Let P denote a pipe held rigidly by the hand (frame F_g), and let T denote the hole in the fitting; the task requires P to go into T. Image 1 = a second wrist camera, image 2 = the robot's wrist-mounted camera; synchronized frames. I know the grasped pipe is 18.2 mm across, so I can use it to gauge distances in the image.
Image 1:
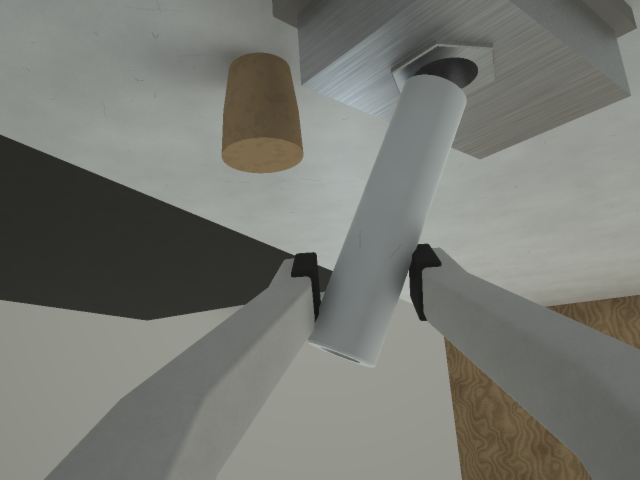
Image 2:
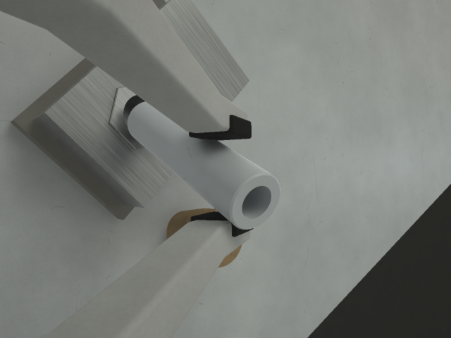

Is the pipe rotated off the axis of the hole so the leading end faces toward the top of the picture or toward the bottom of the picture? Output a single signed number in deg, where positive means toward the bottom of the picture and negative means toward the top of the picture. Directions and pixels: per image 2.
-23.0
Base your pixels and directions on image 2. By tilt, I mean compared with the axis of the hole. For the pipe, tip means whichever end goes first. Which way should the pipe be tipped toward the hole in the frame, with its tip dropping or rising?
dropping
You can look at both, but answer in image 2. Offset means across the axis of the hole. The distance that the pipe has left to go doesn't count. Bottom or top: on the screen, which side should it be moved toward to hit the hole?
top
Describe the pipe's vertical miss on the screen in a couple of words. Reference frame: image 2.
Too far down
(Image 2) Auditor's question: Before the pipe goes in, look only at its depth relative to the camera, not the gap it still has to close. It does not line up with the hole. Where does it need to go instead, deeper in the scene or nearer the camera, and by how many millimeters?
Deeper in the scene, 2.1 mm
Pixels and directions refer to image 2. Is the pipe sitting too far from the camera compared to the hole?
No
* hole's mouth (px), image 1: (444, 77)
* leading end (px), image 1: (434, 95)
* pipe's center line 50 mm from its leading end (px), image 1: (376, 255)
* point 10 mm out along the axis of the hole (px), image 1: (449, 108)
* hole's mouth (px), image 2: (143, 115)
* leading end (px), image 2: (147, 121)
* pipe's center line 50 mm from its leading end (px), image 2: (207, 166)
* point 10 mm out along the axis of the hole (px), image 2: (153, 112)
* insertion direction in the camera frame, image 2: [-0.60, 0.03, 0.80]
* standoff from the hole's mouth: 6.0 mm
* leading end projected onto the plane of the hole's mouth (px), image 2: (141, 123)
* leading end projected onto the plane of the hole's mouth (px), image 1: (432, 76)
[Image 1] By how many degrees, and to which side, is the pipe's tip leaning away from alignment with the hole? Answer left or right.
23.8 degrees, right
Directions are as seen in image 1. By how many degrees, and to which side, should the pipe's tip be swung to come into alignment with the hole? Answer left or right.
23.8 degrees, left
